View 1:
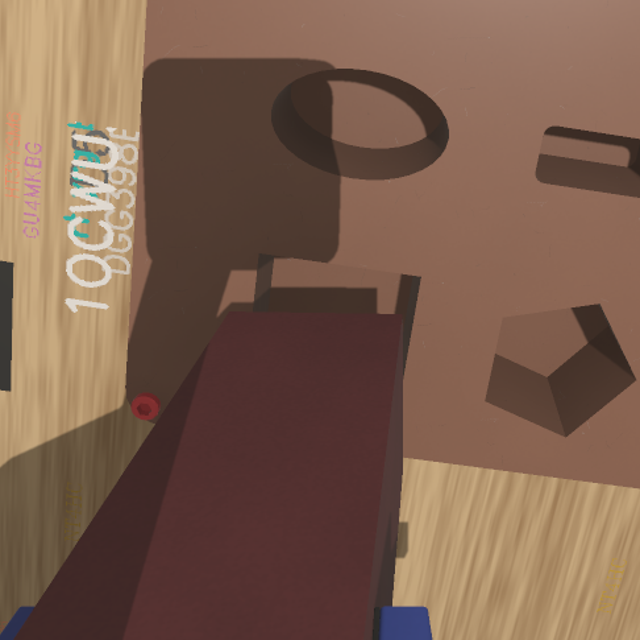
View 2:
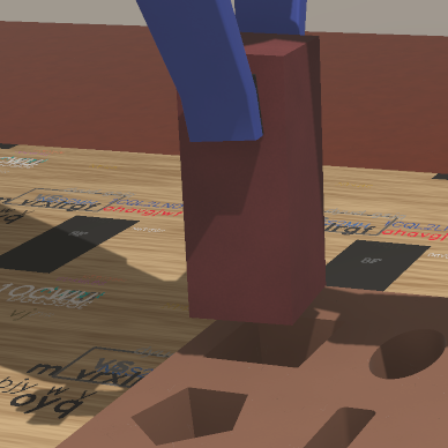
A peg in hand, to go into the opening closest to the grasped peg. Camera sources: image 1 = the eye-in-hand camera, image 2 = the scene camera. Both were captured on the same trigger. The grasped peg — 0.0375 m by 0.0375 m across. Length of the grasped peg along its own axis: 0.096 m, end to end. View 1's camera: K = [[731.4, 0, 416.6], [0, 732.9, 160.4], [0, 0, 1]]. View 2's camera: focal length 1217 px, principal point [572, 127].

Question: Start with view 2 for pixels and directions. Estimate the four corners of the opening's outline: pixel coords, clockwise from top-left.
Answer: [202, 357], [256, 312], [346, 321], [297, 368]

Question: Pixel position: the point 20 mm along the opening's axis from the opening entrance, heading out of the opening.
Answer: [270, 288]

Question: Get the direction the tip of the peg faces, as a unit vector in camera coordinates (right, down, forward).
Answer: [-0.03, 0.97, 0.25]

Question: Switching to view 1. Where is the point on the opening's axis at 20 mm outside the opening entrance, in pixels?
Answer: [320, 385]

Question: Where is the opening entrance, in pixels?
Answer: [330, 337]

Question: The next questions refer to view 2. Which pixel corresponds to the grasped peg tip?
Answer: [260, 300]

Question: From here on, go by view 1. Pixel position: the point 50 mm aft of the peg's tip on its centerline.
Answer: [265, 564]

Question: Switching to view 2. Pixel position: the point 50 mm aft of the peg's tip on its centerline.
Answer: [254, 169]

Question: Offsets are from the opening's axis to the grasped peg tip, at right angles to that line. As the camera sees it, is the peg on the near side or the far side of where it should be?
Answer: the far side

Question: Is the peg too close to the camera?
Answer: No.

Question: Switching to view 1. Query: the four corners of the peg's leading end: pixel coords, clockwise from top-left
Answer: [229, 311], [402, 314], [403, 467], [238, 464]

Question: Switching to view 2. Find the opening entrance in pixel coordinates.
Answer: [276, 338]

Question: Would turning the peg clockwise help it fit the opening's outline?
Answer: Yes.

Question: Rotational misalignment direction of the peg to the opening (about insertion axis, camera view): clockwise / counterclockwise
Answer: counterclockwise

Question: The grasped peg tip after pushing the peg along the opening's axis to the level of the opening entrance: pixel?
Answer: [264, 337]

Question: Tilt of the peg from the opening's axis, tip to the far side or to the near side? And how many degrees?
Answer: Near side, 1 degree

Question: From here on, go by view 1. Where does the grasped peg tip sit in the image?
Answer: [318, 391]

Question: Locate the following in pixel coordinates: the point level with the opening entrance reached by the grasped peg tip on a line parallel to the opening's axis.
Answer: [325, 356]

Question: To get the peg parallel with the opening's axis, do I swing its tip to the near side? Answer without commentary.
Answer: Yes

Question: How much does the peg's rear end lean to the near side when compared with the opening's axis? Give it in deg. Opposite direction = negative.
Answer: 3
